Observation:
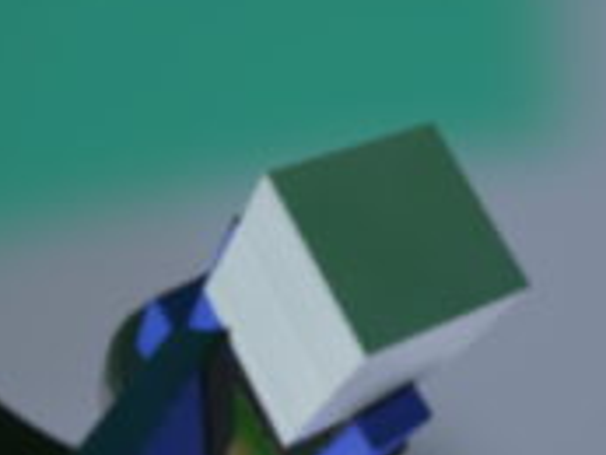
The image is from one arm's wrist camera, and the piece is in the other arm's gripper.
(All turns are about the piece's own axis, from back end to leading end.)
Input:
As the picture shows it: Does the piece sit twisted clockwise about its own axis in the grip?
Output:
yes
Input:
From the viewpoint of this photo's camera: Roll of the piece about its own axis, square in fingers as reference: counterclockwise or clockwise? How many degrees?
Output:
4.5° clockwise
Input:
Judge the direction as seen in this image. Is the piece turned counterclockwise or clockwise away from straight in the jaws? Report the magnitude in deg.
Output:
4.5° clockwise
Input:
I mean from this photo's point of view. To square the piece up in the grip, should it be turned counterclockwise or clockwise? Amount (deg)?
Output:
4.5° counterclockwise
